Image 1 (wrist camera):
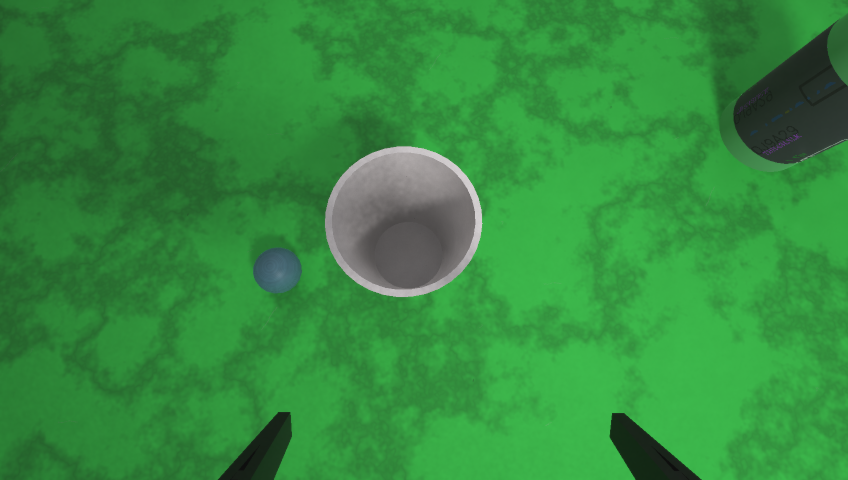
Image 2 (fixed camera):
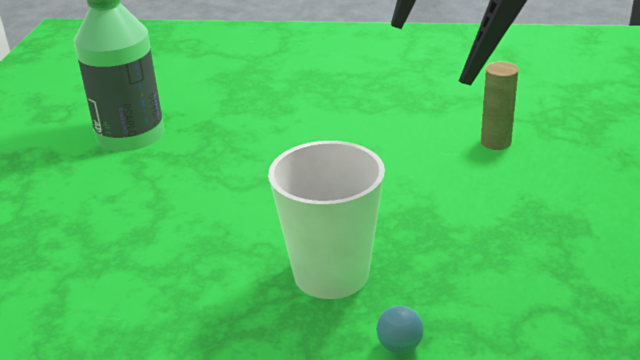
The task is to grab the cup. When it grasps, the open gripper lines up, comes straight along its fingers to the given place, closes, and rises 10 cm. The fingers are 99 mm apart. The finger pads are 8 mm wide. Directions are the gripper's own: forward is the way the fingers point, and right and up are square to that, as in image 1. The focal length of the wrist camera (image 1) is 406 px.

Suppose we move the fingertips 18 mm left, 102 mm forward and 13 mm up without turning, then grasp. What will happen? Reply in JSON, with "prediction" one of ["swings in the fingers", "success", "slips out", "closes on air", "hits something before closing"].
{"prediction": "slips out"}

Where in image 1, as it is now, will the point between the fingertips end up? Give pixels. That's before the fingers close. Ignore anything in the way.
[405, 286]

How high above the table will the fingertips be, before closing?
69 mm
